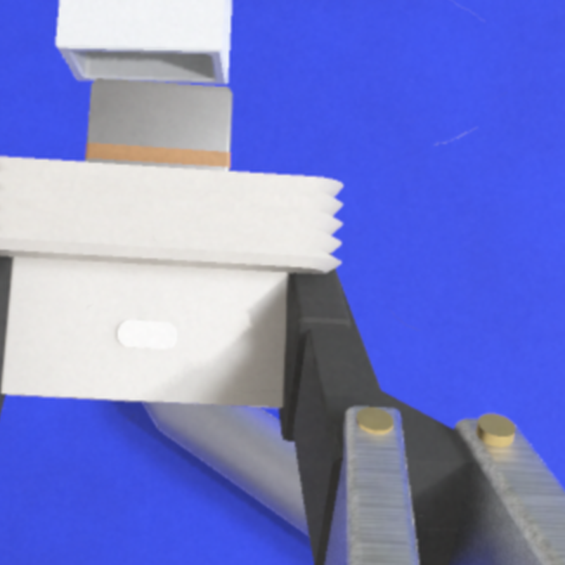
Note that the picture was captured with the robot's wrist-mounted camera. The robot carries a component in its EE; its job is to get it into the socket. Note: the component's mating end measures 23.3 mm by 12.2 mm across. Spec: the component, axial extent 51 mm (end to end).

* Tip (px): x=162, y=93
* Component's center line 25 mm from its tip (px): x=153, y=238
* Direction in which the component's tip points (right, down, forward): [0.05, -0.98, 0.21]
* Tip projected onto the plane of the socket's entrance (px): x=164, y=56
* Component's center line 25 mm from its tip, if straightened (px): x=152, y=238
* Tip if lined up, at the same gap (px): x=142, y=102
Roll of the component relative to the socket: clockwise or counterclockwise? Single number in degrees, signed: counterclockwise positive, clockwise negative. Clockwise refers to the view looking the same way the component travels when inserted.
-8
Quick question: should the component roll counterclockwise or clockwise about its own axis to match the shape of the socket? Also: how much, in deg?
8° counterclockwise
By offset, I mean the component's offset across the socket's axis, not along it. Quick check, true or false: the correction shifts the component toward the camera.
False
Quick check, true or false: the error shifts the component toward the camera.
True
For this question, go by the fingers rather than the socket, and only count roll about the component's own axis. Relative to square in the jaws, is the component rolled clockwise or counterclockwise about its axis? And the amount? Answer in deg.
0°
